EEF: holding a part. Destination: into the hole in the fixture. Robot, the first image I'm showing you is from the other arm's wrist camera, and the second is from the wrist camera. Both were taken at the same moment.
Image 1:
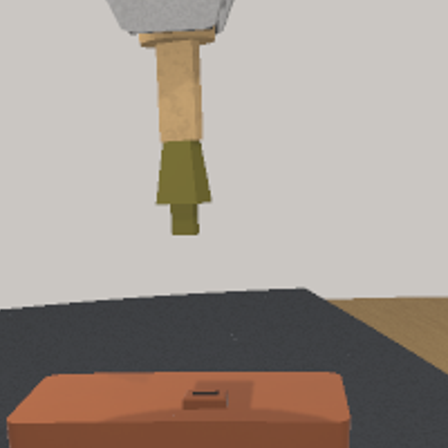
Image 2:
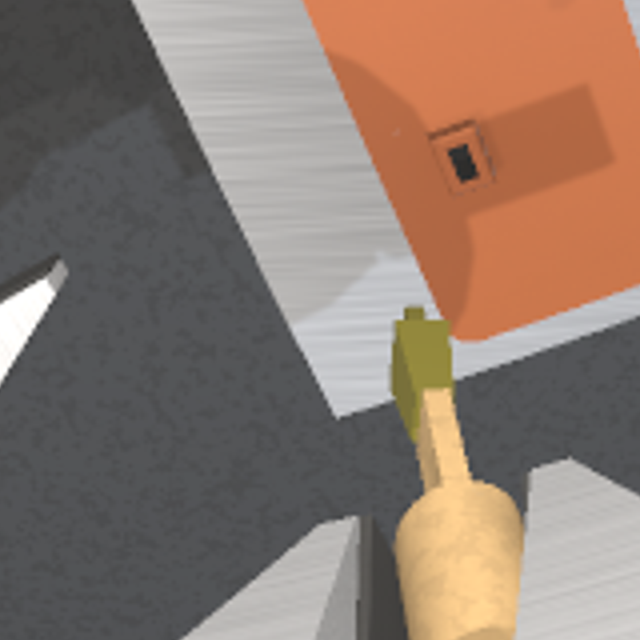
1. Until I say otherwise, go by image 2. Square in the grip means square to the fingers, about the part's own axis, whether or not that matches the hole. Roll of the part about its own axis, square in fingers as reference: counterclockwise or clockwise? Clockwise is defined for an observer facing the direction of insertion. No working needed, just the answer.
Clockwise
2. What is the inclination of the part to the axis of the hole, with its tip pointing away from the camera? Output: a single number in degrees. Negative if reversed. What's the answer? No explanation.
1
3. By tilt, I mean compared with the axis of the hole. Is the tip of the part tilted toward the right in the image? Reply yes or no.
no
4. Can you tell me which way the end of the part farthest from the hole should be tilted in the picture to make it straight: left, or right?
Left
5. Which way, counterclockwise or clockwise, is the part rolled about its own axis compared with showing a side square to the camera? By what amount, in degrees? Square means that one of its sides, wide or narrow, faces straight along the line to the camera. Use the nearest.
Can't tell exactly from this view: probably between 20 degrees clockwise and 10 degrees counterclockwise. A closer look or another angle would help.
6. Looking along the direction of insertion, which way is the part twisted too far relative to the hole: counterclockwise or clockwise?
clockwise
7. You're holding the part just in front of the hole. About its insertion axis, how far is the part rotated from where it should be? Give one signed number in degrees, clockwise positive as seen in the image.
+24°
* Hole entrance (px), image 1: [205, 393]
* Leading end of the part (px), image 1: [185, 234]
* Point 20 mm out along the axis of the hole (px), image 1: [201, 282]
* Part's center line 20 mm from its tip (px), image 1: [180, 113]
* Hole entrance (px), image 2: [463, 163]
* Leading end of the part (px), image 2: [412, 323]
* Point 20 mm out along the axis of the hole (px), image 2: [482, 259]
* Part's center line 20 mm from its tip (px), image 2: [439, 451]
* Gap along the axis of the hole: 29 mm
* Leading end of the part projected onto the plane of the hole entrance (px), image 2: [394, 174]
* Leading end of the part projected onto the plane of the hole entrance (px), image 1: [192, 405]
